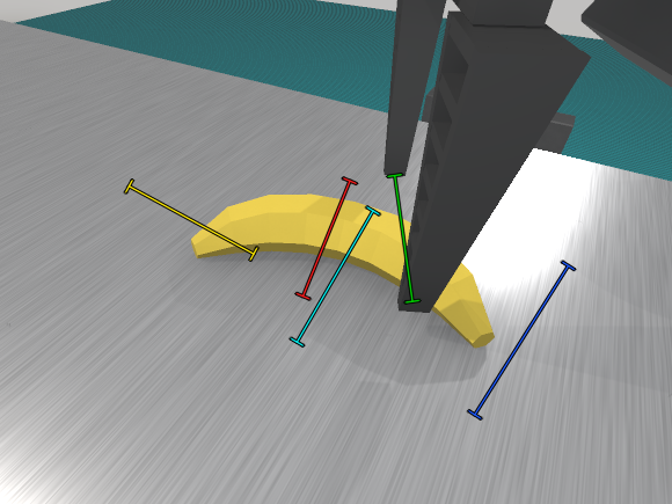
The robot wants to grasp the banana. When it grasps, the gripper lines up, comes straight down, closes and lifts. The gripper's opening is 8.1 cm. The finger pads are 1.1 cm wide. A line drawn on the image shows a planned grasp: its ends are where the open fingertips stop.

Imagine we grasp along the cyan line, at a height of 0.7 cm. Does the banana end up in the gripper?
Yes.
